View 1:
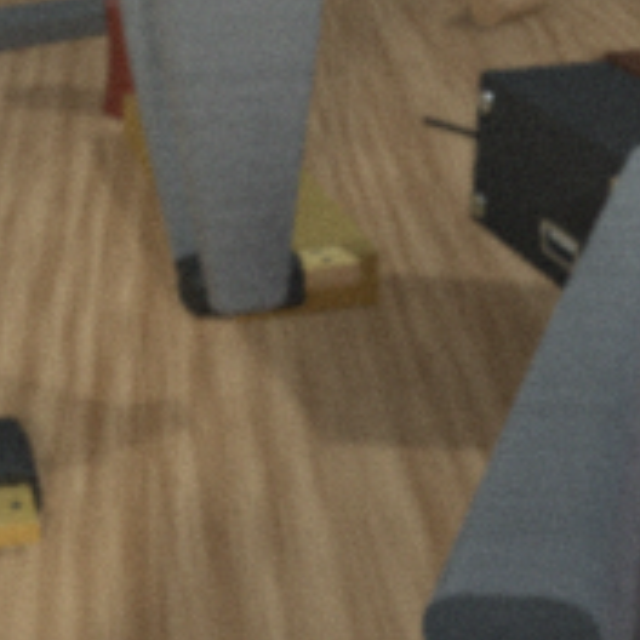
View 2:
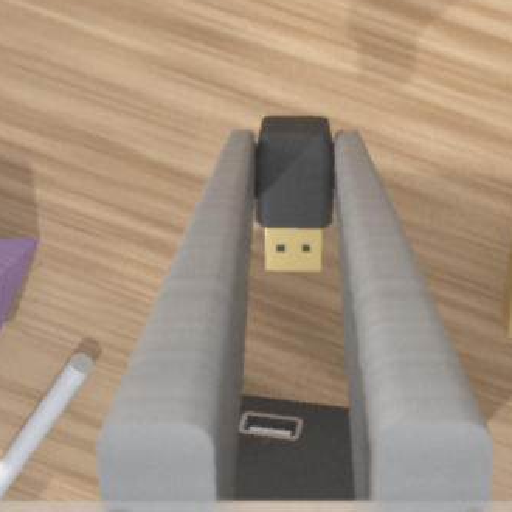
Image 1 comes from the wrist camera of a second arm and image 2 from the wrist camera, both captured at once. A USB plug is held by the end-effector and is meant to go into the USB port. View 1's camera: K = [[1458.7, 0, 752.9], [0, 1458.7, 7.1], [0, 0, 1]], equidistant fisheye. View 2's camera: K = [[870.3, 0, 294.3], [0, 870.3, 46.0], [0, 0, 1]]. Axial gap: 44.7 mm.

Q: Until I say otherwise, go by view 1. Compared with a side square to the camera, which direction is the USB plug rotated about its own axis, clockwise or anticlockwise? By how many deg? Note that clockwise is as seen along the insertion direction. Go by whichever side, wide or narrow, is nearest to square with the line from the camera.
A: Unclear from this view: probably between 30.0° clockwise and 2.0° clockwise. A closer look or another angle would help.
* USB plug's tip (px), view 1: (349, 263)
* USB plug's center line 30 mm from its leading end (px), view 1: (202, 286)
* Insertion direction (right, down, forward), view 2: [0.00, 0.94, 0.33]
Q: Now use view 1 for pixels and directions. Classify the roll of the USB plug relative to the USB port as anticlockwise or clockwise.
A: Anticlockwise
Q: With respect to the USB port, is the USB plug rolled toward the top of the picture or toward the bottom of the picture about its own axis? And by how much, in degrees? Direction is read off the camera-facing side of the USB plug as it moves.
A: Up, 9.6°
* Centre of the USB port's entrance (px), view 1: (559, 246)
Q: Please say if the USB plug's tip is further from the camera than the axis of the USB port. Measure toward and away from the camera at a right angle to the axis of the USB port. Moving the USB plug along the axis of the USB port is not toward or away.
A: Yes
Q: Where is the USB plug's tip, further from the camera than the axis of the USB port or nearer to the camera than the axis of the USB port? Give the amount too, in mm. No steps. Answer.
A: Further, 4.3 mm
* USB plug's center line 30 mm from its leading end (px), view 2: (295, 138)
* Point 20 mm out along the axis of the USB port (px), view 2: (270, 355)
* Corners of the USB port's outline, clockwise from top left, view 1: (545, 224), (576, 247), (574, 268), (543, 245)
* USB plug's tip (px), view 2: (293, 265)
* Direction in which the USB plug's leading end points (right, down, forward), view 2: [-0.02, 0.95, 0.32]
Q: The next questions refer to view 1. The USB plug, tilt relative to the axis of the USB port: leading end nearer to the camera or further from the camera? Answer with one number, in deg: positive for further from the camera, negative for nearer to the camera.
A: -0.8
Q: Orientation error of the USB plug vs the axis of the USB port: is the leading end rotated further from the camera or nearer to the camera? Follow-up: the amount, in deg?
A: Nearer, 0.8°
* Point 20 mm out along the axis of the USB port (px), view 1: (473, 260)
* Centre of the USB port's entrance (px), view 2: (270, 425)
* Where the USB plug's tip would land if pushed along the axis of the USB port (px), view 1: (546, 233)
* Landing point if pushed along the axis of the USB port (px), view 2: (292, 430)
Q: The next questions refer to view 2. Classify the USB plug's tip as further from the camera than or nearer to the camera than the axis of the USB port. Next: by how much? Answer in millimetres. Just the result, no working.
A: Nearer, 1.7 mm
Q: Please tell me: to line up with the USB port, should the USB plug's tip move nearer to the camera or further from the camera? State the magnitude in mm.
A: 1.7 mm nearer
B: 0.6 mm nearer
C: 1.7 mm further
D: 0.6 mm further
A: C
